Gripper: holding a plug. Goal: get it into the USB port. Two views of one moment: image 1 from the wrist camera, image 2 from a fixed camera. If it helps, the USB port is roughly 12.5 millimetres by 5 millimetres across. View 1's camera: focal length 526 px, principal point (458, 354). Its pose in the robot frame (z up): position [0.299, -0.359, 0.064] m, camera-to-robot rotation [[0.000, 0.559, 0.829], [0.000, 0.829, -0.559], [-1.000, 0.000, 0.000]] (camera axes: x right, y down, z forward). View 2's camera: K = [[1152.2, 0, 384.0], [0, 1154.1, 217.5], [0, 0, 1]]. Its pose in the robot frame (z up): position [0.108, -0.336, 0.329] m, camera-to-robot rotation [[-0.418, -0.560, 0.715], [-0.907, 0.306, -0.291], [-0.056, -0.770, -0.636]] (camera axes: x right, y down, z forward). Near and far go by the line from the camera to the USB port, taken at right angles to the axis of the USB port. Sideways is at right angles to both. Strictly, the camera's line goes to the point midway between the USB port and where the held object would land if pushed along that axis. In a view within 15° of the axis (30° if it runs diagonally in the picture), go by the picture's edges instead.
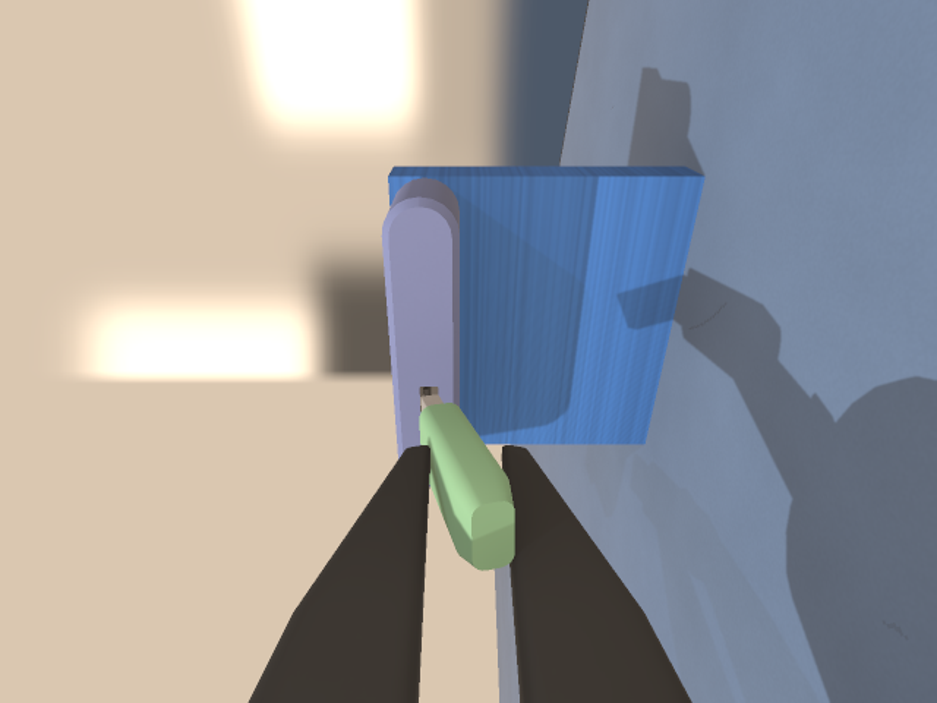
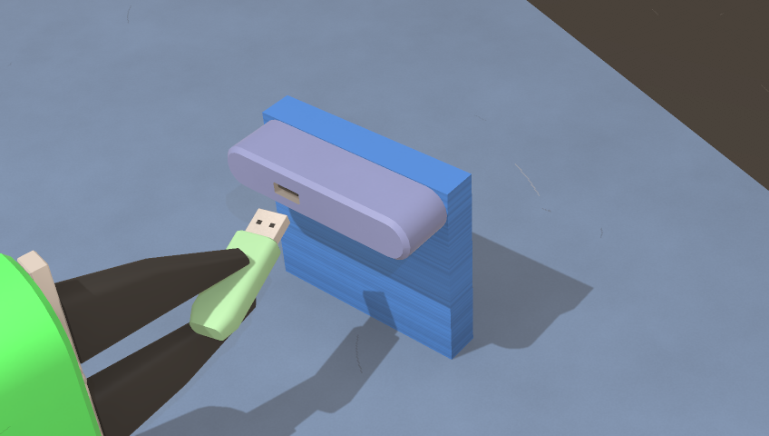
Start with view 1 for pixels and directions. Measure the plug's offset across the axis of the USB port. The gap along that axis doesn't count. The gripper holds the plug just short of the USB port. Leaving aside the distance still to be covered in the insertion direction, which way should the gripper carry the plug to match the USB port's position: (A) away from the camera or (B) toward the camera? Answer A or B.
A
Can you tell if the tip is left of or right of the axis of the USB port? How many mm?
0.5 mm right
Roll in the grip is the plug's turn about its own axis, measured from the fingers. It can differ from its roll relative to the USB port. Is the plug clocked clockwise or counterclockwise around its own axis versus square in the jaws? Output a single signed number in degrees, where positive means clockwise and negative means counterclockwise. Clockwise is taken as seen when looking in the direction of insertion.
-1.7
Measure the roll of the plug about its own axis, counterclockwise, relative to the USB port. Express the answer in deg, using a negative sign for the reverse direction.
0.0
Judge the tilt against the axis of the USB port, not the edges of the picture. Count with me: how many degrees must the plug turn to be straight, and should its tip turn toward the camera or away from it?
14.8 degrees, toward the camera.
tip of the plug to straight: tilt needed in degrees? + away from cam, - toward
-14.8°
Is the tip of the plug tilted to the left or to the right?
The tip is tilted to the left.
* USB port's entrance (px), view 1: (429, 405)
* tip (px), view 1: (430, 417)
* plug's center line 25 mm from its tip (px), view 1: (454, 463)
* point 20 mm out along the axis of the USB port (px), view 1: (425, 454)
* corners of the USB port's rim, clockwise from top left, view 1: (419, 386), (438, 386), (439, 424), (421, 424)
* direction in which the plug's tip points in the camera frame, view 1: [-0.25, -0.27, 0.93]
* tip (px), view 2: (274, 215)
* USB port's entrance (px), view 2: (286, 193)
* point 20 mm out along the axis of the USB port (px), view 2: (248, 222)
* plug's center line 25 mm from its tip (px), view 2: (241, 270)
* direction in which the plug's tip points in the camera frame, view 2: [0.40, -0.77, 0.50]
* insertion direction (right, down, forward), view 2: [0.63, -0.52, 0.58]
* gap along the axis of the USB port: 10.9 mm
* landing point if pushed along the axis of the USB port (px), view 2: (295, 199)
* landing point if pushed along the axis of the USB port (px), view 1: (432, 393)
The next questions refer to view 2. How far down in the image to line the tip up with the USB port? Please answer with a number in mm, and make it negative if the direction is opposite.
-3.6
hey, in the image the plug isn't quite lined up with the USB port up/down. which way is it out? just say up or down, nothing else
down
